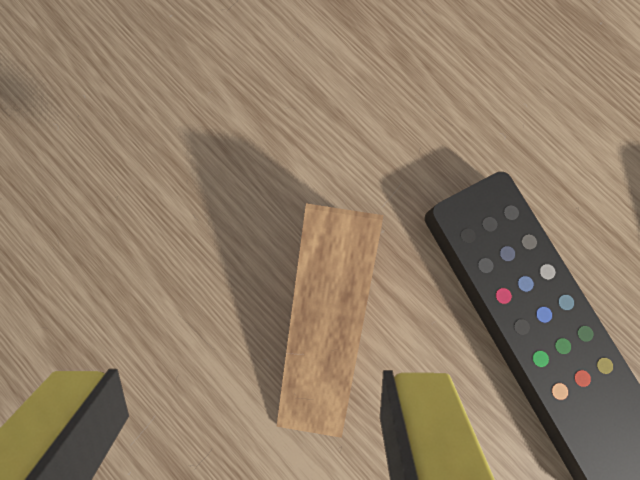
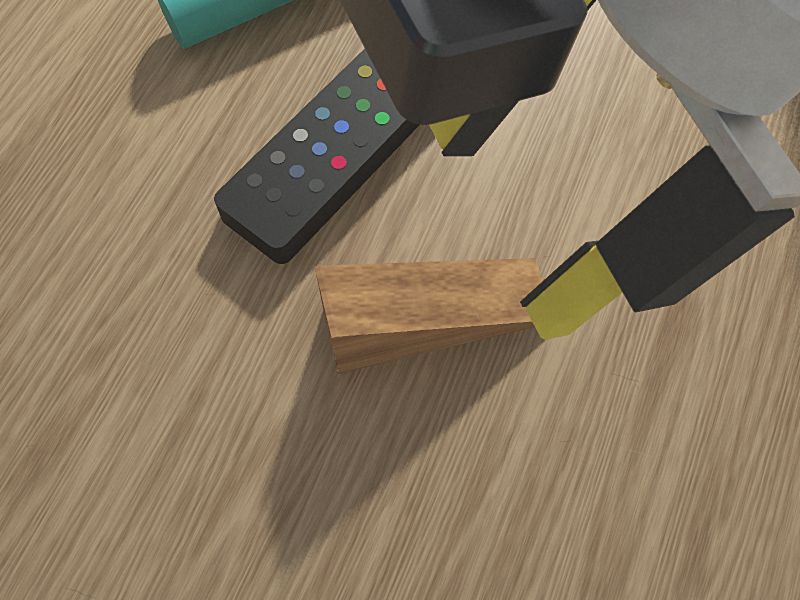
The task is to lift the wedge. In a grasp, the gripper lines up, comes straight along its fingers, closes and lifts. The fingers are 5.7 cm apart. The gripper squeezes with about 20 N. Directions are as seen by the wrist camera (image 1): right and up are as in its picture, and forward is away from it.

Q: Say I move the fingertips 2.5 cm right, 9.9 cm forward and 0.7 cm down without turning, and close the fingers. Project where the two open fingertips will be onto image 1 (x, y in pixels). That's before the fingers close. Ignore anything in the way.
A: (281, 326) and (401, 326)

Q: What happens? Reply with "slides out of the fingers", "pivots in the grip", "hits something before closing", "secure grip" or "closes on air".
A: secure grip
